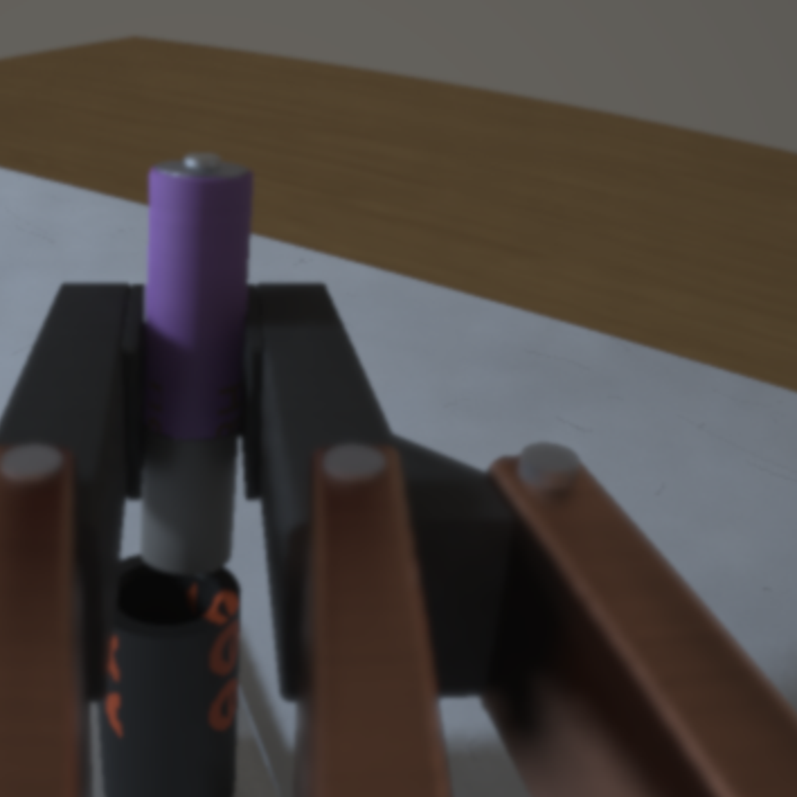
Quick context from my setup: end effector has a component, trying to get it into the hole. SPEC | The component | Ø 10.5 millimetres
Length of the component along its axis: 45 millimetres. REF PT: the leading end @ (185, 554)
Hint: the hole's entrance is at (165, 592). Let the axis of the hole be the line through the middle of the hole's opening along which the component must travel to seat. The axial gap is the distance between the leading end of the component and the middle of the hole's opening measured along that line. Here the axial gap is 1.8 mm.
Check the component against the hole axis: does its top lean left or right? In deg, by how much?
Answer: 2° right
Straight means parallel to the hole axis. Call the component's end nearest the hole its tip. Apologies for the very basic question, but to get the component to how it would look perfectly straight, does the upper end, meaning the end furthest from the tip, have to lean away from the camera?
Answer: No
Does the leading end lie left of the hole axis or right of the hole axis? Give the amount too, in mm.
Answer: 2.3 mm right
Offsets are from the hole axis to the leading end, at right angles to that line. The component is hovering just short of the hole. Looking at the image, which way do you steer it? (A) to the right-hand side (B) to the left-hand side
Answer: B
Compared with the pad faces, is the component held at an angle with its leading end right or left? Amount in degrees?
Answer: 2° left
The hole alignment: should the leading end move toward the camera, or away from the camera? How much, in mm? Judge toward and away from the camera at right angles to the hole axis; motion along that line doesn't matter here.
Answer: 4.8 mm toward
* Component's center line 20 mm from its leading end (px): (192, 390)
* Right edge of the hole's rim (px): (215, 591)
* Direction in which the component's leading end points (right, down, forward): [-0.04, 0.95, 0.32]
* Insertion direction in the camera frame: [0.00, 0.92, 0.40]
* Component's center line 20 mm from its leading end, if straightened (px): (185, 396)
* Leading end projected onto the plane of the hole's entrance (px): (186, 567)
